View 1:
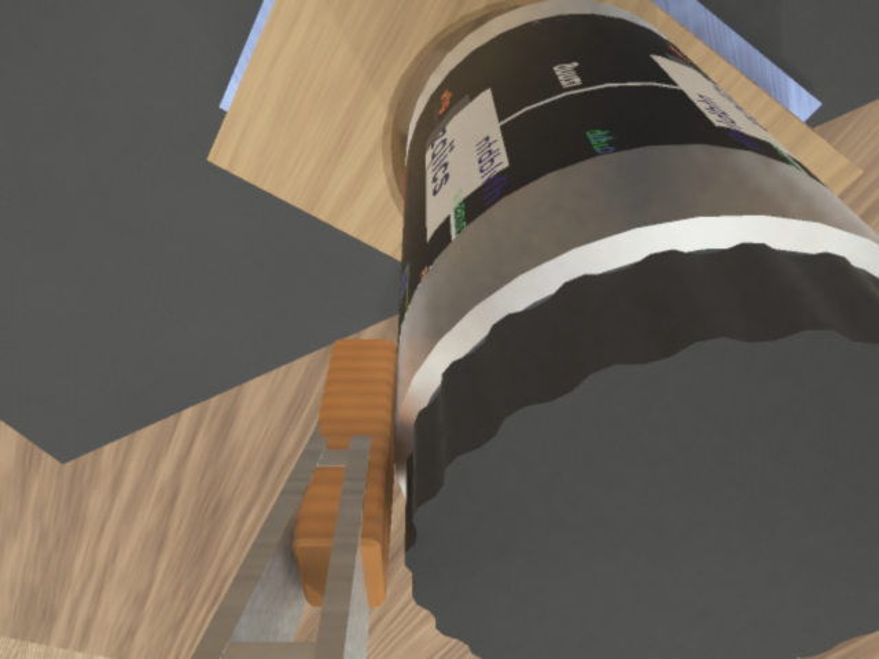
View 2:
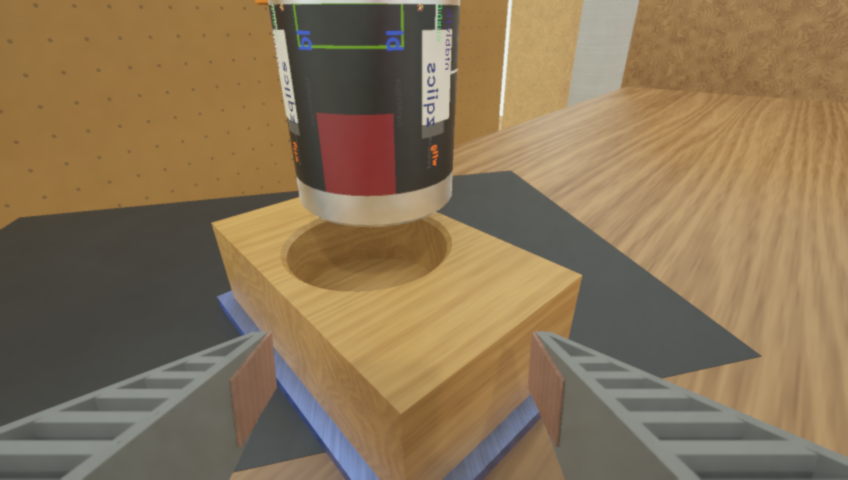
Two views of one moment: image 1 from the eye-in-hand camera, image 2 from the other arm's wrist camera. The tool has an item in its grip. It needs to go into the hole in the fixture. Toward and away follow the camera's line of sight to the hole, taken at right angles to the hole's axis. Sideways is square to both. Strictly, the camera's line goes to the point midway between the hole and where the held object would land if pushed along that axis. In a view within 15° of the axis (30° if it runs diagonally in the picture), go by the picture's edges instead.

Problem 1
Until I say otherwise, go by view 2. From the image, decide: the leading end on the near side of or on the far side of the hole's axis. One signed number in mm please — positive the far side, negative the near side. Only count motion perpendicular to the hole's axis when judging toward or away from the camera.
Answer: +6.6
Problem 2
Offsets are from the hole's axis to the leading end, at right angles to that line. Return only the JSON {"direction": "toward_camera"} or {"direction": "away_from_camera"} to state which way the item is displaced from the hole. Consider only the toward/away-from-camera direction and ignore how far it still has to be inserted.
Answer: {"direction": "away_from_camera"}
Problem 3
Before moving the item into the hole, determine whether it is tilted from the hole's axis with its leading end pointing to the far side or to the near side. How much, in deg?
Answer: Far side, 1 deg
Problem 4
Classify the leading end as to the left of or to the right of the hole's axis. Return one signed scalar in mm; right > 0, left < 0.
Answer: +5.6
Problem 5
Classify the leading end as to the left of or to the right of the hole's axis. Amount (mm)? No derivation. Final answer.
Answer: Right, 5.6 mm
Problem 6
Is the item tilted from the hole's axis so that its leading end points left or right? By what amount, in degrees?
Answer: Left, 1 deg
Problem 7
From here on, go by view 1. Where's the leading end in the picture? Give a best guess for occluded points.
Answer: (549, 154)
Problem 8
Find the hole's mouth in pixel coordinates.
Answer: (526, 155)
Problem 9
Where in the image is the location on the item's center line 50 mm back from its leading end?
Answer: (598, 285)
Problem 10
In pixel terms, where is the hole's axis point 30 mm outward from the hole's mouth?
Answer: (541, 212)
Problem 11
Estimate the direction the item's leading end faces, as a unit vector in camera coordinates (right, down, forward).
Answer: [-0.02, -0.63, 0.78]
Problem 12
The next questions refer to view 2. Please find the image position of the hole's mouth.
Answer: (367, 241)
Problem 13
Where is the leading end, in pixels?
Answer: (377, 194)
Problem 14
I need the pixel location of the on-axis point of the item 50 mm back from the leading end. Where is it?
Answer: (370, 67)
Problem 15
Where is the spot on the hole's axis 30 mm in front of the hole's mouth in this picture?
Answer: (361, 175)
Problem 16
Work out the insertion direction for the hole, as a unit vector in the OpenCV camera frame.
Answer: [0.02, 0.88, 0.48]
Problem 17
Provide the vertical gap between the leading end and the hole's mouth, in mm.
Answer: 18.6 mm
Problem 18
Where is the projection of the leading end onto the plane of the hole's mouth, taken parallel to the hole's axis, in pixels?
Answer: (380, 233)
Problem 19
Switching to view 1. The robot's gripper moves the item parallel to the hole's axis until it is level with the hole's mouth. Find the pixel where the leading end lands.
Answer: (539, 123)
